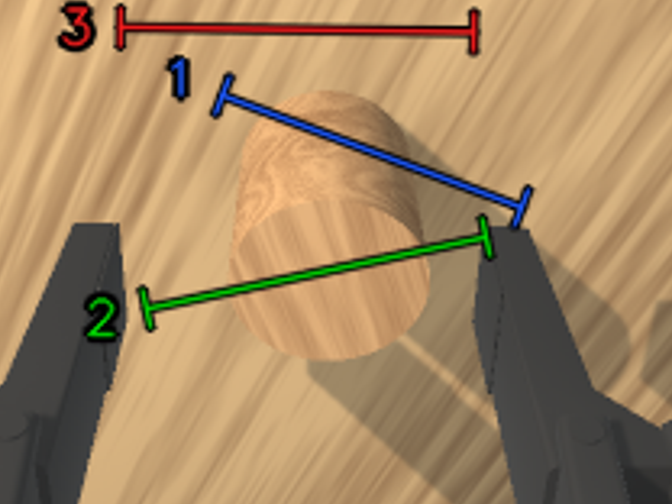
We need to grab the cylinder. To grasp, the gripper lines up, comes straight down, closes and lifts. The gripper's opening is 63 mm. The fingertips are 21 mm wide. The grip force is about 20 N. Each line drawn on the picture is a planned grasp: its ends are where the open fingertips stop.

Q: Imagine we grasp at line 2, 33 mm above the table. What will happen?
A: It's held firmly, and lifts cleanly.
